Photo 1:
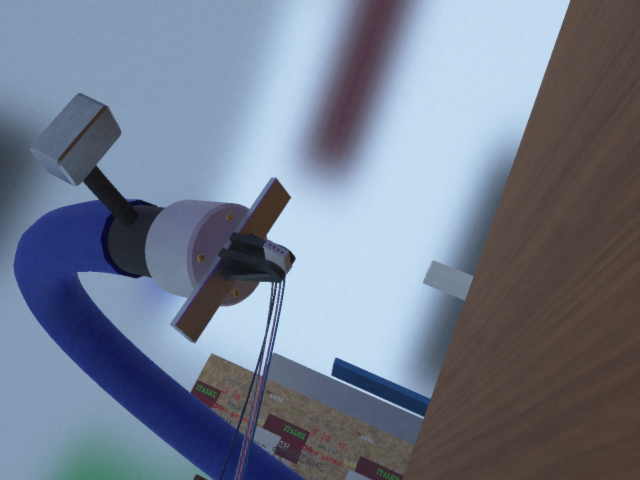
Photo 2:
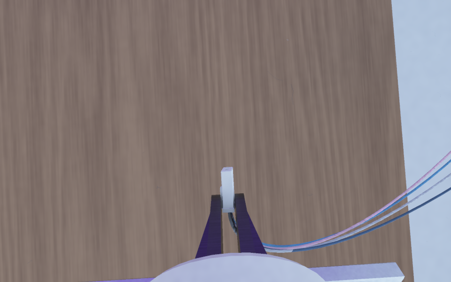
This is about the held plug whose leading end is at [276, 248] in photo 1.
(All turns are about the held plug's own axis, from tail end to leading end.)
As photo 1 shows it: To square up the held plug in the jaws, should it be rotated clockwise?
no
